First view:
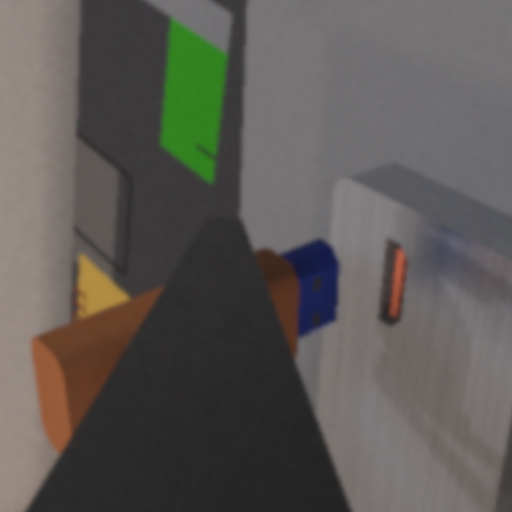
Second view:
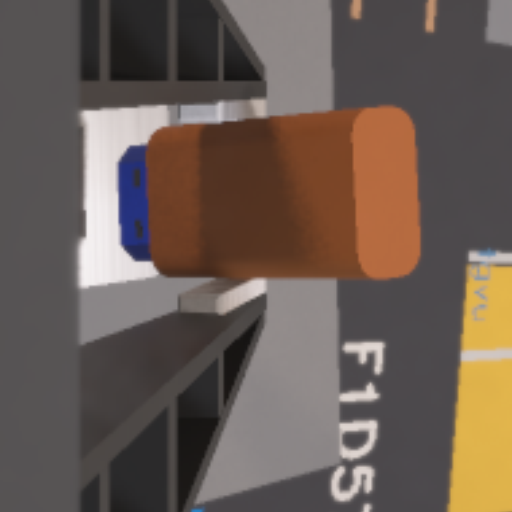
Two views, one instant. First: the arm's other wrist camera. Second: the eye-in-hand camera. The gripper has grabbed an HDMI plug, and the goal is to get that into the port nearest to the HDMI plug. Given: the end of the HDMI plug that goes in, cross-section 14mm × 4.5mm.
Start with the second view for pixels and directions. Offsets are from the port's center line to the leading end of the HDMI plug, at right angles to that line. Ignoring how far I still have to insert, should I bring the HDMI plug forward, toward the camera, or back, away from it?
I should bring it forward.
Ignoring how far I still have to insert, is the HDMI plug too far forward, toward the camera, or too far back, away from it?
It's too far back.
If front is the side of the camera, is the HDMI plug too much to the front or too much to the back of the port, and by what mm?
Too much to the back, 3 mm.
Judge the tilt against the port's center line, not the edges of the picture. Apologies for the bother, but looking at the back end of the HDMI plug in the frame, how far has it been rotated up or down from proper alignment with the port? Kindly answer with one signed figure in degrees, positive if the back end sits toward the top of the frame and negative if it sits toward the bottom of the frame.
+5°
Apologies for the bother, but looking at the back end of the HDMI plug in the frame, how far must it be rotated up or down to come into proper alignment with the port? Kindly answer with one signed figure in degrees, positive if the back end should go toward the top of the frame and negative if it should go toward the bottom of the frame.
-5°
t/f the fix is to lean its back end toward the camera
true
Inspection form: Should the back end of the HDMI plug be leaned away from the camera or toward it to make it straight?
The back end should be leaned 2° toward the camera.
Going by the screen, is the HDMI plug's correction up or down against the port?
The correction is up on the screen.
